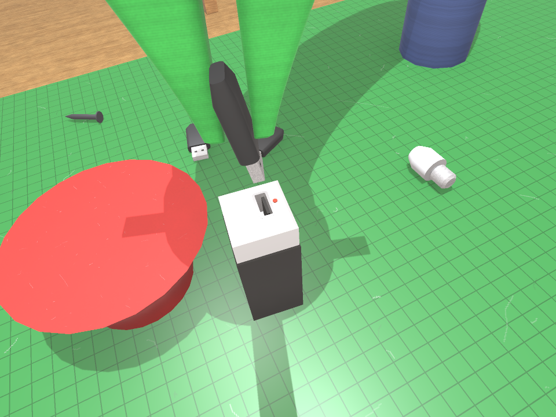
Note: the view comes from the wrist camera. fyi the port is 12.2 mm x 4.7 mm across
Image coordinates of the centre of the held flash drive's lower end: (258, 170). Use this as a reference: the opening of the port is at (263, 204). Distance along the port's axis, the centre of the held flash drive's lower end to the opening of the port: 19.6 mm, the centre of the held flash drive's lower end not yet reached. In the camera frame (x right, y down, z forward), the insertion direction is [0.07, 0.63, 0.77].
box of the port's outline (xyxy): [254, 192, 273, 216]
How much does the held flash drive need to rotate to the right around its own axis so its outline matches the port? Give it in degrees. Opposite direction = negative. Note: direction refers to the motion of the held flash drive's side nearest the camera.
11.1
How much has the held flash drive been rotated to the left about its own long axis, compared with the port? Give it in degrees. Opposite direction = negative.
11.1
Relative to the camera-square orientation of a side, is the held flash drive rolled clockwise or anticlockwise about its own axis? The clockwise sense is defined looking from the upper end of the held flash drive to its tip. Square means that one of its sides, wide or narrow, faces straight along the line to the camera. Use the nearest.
clockwise
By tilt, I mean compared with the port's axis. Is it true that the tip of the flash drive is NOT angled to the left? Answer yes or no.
yes
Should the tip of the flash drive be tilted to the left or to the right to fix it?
The tip should be tilted to the left.
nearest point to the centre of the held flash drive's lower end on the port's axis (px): (258, 170)
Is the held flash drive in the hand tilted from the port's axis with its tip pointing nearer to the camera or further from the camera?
further
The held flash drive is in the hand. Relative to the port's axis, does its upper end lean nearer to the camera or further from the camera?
nearer
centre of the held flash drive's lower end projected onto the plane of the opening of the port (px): (263, 204)
